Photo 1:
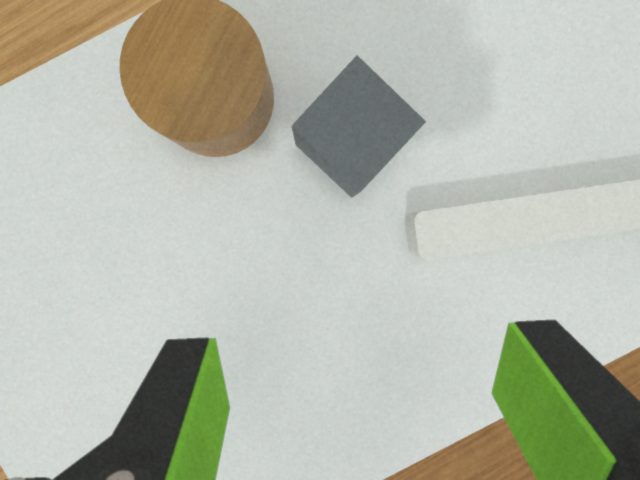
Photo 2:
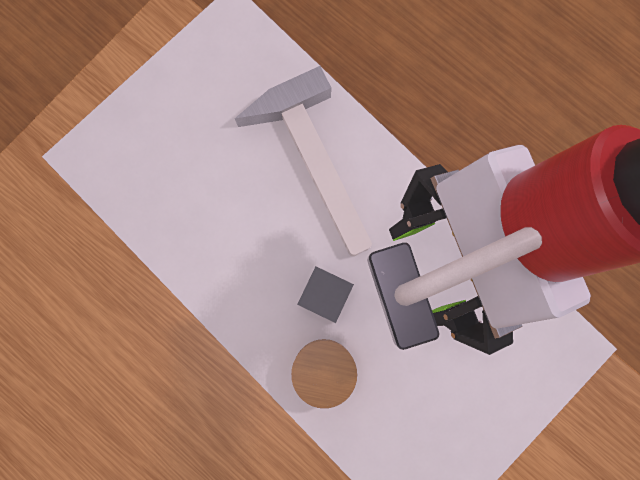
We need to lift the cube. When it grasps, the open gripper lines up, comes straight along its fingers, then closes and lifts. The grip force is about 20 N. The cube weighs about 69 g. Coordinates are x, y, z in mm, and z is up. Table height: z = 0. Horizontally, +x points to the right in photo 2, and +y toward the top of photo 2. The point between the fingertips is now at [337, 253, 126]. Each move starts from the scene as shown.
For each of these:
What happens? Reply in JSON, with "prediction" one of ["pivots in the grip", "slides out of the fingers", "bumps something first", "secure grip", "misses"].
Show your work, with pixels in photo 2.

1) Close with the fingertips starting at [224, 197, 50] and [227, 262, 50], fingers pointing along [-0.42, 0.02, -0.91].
Open fingertips: [288, 336] and [291, 270]
Their height above the table: 50 mm
Way in: clear.
Between the pads: nothing. They close 3 mm short of it.
Answer: {"prediction": "misses"}

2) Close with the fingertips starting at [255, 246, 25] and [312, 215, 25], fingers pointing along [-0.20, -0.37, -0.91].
Open fingertips: [319, 287] and [376, 317]
Their height above the table: 25 mm
Way in: a finger hits the cube at [327, 272].
Answer: {"prediction": "bumps something first"}
